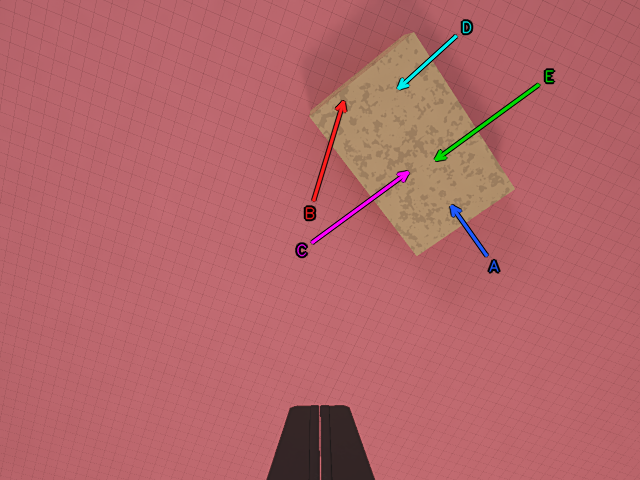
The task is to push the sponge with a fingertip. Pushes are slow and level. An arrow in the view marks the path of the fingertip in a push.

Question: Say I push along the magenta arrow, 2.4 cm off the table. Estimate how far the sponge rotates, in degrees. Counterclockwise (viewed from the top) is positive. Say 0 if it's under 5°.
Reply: 14
